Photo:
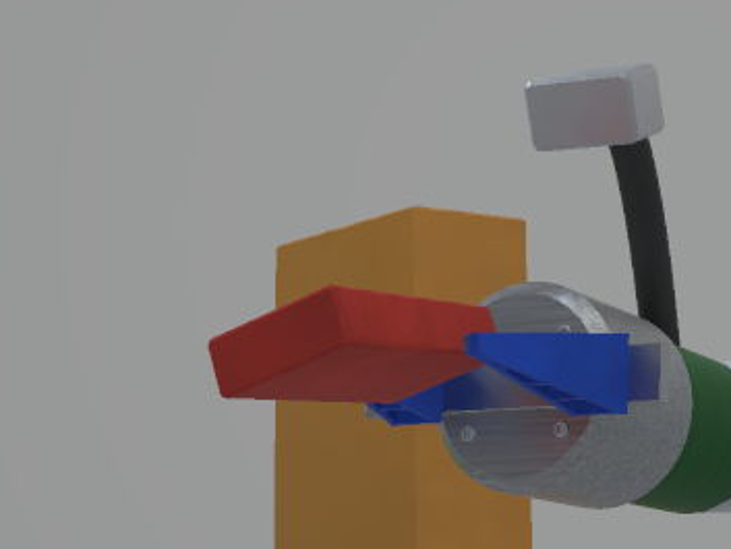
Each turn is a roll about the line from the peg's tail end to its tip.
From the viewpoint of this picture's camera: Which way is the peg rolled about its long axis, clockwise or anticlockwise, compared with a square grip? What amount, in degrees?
anticlockwise, 17 degrees

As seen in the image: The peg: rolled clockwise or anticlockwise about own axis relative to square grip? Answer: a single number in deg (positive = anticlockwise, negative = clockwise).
+17

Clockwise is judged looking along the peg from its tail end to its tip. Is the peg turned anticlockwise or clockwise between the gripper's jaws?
clockwise

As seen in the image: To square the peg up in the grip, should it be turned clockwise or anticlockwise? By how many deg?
clockwise, 17 degrees
